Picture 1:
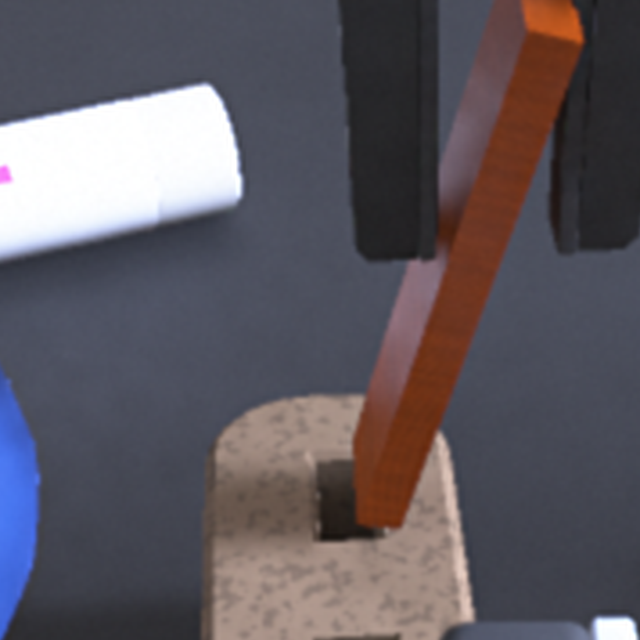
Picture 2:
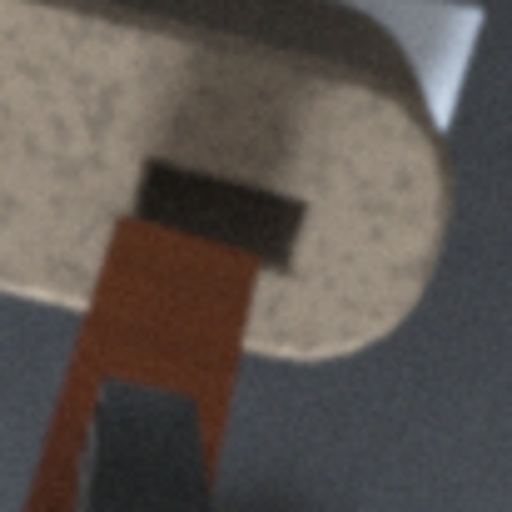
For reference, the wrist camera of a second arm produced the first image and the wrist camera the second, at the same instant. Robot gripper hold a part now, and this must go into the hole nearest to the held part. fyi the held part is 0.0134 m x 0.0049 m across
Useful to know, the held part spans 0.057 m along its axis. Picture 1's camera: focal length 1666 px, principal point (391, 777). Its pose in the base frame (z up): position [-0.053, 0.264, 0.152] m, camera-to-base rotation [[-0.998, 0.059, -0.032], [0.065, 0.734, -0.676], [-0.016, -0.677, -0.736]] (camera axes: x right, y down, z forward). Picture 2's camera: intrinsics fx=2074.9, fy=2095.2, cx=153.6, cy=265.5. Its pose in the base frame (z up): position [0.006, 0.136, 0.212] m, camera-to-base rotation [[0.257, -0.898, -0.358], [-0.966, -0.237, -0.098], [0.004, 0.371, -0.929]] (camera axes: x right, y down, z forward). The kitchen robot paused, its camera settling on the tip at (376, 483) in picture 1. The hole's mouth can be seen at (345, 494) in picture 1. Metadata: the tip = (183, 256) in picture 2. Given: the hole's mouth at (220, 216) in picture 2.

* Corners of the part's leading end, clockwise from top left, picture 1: (352, 438), (394, 445), (400, 530), (357, 523)
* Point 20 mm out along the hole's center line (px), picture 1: (338, 339)
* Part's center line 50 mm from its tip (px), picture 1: (520, 68)
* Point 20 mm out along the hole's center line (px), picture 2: (228, 303)
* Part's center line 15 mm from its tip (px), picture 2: (155, 359)
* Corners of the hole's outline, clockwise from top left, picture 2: (149, 163), (310, 204), (290, 269), (131, 229)
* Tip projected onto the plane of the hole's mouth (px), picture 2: (182, 243)
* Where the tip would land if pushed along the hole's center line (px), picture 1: (376, 507)
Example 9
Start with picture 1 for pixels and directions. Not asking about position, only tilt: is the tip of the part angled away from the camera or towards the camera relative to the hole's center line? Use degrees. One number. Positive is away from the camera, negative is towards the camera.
6
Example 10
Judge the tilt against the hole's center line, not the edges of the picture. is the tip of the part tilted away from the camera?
yes
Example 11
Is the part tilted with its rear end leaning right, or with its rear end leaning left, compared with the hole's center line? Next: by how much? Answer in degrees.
Right, 16°
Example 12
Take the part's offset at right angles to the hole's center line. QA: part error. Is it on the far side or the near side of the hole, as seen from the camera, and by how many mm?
Near side, 3 mm
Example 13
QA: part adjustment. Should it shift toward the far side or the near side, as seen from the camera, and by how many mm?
Far side, 3 mm
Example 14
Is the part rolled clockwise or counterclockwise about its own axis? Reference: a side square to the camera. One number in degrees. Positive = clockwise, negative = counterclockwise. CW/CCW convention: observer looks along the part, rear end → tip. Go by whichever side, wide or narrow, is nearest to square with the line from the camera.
-16
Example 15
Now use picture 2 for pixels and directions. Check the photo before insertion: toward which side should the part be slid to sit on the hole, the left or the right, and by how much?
The right, 4 mm
